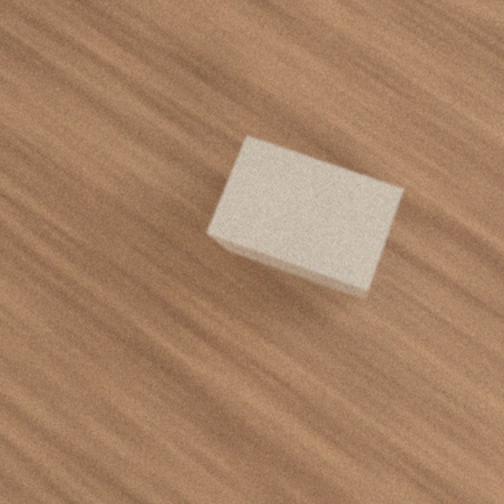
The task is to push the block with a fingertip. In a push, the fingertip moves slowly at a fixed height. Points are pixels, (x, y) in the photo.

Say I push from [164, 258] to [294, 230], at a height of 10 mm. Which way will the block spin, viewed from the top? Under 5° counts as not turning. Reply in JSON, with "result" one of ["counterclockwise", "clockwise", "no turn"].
{"result": "no turn"}
